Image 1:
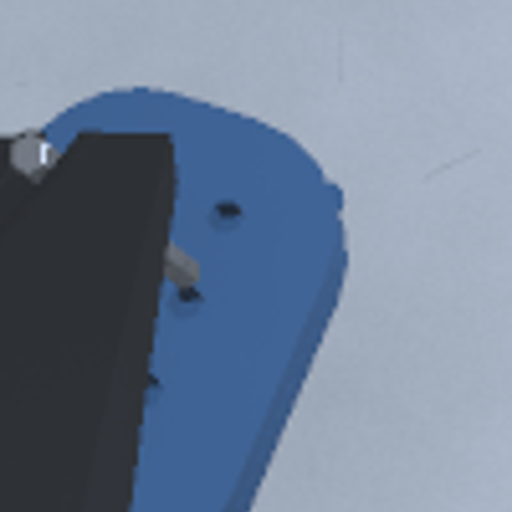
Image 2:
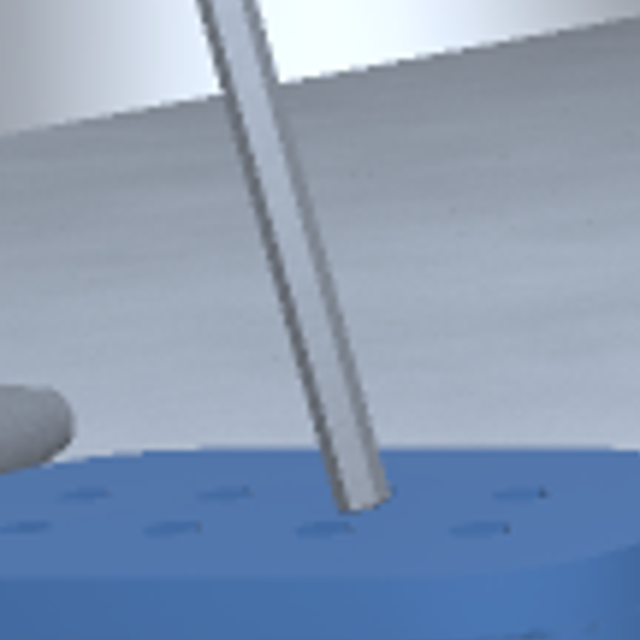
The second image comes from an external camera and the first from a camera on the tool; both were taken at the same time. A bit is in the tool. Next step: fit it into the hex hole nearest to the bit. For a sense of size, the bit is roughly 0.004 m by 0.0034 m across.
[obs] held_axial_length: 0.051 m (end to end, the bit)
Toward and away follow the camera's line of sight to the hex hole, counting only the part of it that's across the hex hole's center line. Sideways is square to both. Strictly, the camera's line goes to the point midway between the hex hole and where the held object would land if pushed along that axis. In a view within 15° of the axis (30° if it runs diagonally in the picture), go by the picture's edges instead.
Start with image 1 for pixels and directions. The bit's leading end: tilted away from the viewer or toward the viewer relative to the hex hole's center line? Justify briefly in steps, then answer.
Leading end at [185, 273]
50 mm back along its center line: [32, 157]
If it were straight, that would be at [64, 58]
The difference has a component of 63.8 px toward the viewer
At about 9.31 px/mm, that's 63.8 / 9.31 = 6.9 mm
Its top leans asin(6.9 / 50) = 8° that way, so its leading end points away from the viewer
Answer: Away

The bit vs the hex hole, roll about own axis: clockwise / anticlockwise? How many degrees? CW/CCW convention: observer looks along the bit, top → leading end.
Hard to tell from this view: somewhere between 9° clockwise and 27° anticlockwise. I'd look again from closer, or from another side.

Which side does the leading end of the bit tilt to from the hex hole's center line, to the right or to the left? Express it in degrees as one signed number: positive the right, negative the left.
8

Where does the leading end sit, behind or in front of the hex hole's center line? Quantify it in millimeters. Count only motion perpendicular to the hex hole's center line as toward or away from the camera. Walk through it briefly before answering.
Image 1: leading end at [185, 273], hex hole at [185, 302]
Image 2: leading end at [364, 506], hex hole at [322, 528]
Let g be the gap along the axis, d the offset away from image 1's camera, and s the offset to the right in image 1
s ≈ 1.9 mm
In image 1 it looks 2.9 mm out along the axis: 0.43 g + 0.9 d - 0.01 s = 2.9
In image 2 it looks 1.4 mm out along the axis: 0.98 g + 0.12 d - 0.18 s = 1.4
Solving: g = 1.5 mm, d = 2.5 mm
Answer: 2.5 mm behind

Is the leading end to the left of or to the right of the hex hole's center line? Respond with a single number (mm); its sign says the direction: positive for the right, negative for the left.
1.9

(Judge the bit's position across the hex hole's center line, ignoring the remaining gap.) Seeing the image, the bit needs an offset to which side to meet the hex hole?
The left
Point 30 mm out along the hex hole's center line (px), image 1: [118, 192]
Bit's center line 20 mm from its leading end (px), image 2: [289, 229]
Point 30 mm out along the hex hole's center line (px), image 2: [288, 95]
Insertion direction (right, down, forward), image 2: [0.07, 0.94, 0.34]
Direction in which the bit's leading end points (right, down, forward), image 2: [0.26, 0.92, 0.30]
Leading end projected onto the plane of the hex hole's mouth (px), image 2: [366, 525]
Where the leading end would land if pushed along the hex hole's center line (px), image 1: [188, 277]
